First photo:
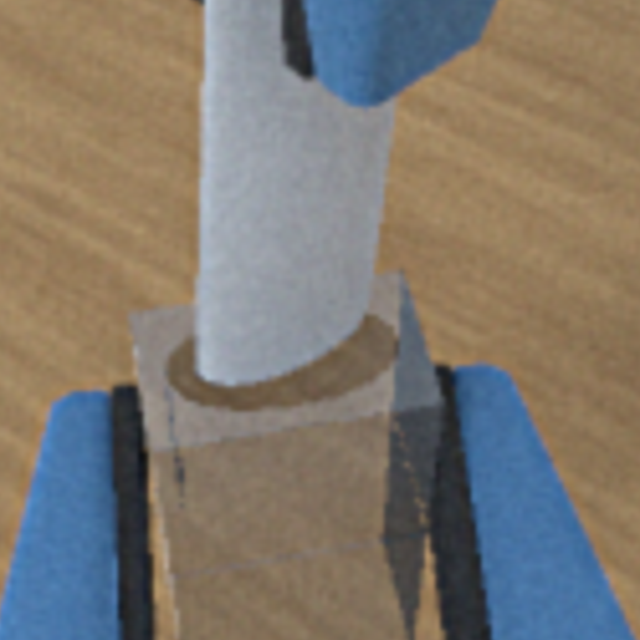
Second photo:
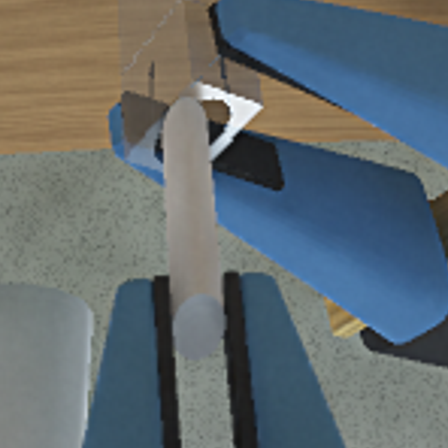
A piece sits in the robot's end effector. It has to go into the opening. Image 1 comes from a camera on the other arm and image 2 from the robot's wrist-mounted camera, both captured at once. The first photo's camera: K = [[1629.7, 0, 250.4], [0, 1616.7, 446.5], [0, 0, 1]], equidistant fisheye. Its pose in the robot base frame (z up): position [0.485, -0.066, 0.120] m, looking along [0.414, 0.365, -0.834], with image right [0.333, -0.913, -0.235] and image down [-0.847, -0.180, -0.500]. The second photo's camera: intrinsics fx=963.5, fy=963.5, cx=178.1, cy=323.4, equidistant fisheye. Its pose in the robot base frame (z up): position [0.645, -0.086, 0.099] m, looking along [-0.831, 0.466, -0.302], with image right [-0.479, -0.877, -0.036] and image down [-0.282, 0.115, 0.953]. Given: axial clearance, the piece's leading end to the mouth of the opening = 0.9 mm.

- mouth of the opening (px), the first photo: (283, 357)
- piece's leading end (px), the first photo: (284, 330)
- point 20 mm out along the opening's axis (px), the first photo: (279, 155)
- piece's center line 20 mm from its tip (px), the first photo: (303, 105)
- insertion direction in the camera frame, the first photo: [0.03, 0.55, 0.83]
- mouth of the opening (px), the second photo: (191, 133)
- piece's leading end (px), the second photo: (184, 133)
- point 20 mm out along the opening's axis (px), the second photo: (202, 247)
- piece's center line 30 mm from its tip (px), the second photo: (196, 301)
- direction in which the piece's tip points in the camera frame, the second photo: [-0.04, -0.82, 0.57]
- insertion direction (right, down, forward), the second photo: [-0.07, -0.88, 0.47]
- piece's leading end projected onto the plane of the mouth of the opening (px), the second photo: (184, 128)
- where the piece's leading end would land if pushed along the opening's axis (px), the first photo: (285, 338)
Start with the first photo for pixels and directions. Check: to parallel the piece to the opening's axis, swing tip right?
yes
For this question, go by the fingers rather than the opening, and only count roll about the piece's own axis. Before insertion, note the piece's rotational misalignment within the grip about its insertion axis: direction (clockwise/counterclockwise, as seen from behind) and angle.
Clockwise, 3.4°
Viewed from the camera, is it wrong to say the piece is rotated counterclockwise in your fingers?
Yes
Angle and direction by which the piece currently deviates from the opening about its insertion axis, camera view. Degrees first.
27.5° counterclockwise
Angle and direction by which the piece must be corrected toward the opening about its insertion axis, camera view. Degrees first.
27.5° clockwise
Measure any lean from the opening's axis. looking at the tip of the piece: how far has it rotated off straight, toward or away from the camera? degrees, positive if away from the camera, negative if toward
-5.0°
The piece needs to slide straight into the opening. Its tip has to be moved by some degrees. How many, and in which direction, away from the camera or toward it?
5.0 degrees, away from the camera.
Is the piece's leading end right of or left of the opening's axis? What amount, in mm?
right, 0.2 mm
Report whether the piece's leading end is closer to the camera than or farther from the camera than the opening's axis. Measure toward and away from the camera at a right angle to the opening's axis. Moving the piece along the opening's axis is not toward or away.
farther
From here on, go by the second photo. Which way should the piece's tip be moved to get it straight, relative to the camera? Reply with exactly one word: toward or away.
toward
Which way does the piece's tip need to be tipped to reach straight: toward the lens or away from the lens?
Toward the lens, by 6.3°.
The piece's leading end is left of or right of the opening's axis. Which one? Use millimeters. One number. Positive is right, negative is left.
-1.0
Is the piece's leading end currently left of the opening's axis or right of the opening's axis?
left
